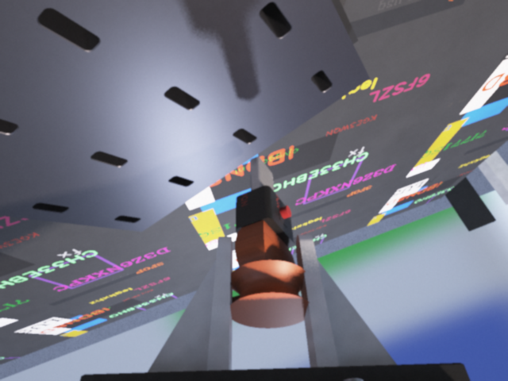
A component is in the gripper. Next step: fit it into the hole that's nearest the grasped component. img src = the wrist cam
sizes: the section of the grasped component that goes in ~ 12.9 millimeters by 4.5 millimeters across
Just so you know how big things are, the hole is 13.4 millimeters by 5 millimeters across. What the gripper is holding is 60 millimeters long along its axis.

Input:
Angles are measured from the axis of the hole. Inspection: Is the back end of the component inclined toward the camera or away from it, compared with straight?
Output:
The back end is inclined 20.9° toward the camera.
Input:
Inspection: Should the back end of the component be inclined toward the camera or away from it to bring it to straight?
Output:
The back end should be inclined 20.9° away from the camera.
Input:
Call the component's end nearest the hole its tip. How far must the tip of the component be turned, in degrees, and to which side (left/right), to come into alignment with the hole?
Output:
13.8 degrees, left
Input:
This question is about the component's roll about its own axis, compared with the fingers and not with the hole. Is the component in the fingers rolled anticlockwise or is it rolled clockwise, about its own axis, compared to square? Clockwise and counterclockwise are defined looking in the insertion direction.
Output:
Anticlockwise
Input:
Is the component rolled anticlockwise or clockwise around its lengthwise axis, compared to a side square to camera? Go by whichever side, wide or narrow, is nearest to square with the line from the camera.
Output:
Anticlockwise
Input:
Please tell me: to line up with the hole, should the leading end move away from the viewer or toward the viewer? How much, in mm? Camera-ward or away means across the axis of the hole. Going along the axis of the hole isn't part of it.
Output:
1 mm away
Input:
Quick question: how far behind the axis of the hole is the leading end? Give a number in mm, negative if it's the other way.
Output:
-1
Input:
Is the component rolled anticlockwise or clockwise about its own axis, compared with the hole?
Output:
Clockwise
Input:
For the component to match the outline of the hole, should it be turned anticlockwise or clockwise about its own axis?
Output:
Anticlockwise
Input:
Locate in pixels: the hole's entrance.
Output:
(245, 136)
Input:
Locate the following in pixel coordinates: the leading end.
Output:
(261, 167)
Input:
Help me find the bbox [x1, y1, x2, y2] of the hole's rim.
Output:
[231, 127, 257, 144]
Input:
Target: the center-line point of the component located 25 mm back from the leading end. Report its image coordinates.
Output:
(264, 216)
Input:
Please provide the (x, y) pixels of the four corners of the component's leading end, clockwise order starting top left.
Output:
(249, 159), (258, 155), (273, 174), (263, 178)
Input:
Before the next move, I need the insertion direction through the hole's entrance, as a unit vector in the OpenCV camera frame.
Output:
[-0.34, -0.85, 0.39]
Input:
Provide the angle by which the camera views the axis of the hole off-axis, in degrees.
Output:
57.9
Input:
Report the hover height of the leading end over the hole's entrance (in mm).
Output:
17
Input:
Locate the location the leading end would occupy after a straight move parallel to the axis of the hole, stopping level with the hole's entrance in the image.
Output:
(247, 134)
